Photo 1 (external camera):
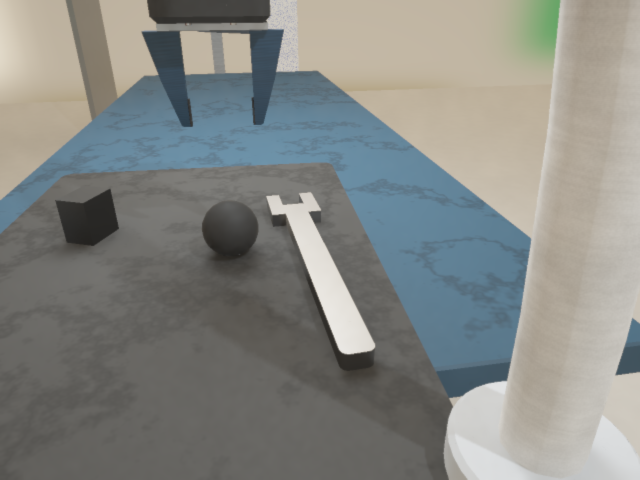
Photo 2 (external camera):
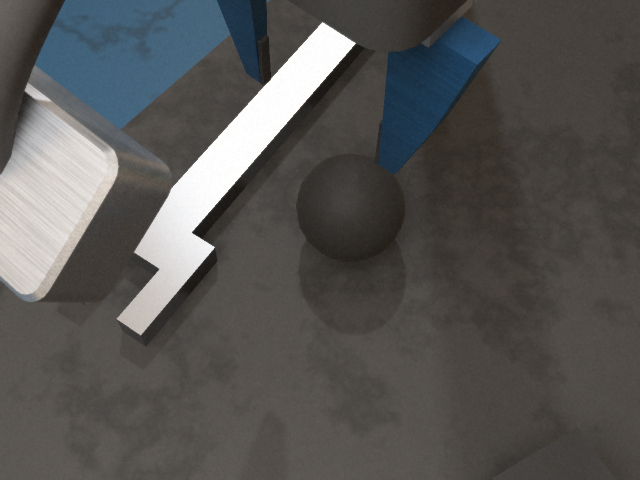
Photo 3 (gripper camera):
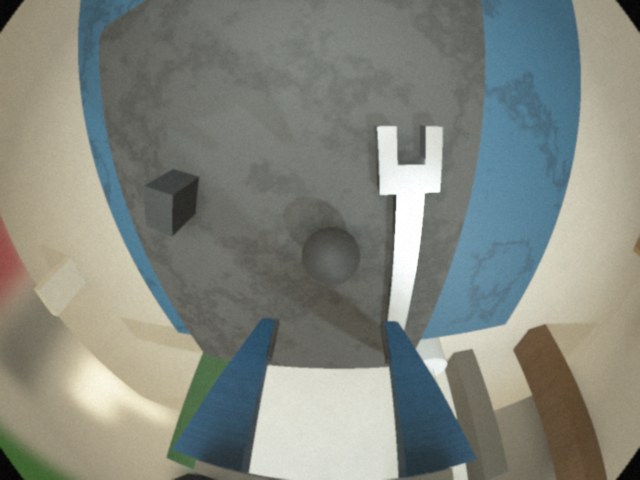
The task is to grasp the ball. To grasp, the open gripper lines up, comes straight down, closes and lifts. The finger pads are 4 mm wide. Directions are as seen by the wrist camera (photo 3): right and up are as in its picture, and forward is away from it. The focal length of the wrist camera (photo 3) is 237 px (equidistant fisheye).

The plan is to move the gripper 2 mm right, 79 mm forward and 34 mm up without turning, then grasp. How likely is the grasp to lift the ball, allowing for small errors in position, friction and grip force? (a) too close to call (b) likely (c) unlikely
a
